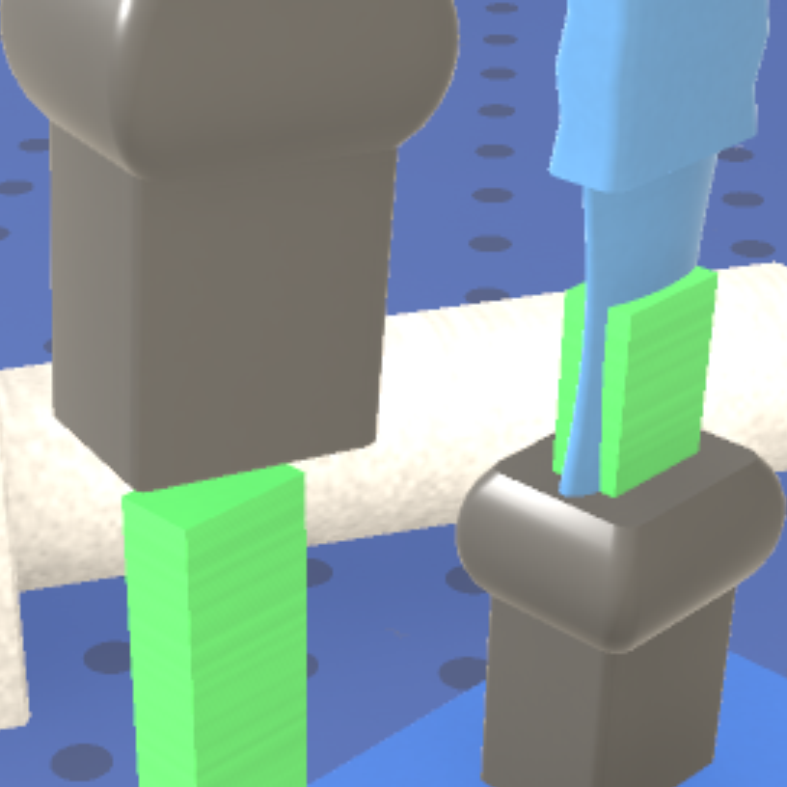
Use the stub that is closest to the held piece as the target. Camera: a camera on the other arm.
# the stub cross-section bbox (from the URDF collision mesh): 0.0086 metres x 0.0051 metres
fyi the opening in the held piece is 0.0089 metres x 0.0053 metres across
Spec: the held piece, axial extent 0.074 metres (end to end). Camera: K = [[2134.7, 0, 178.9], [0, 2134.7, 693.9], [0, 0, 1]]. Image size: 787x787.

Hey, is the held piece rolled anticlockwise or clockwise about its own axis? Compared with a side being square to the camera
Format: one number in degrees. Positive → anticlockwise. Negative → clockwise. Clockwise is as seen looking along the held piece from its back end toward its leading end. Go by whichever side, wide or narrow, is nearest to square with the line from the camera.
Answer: 28

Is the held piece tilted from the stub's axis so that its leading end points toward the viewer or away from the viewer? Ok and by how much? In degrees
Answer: 3° toward

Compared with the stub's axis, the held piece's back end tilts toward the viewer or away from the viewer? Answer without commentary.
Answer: away

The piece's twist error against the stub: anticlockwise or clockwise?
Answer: The twist error is clockwise.

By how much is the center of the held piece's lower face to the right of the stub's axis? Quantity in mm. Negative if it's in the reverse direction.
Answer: 0

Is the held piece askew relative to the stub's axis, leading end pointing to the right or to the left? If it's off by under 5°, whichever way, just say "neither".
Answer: neither

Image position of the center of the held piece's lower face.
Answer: [213, 431]

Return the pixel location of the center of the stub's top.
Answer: [214, 484]

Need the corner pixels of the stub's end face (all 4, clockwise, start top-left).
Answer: [121, 496], [240, 441], [305, 472], [185, 530]

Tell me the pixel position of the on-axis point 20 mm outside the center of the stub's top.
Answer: [202, 117]

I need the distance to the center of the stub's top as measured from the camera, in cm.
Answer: 11.4 cm

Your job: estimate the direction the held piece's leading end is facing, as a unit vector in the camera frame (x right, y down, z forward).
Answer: [-0.02, 0.85, 0.52]

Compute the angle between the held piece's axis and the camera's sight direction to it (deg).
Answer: 65

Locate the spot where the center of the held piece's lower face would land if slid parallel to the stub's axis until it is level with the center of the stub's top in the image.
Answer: [214, 484]
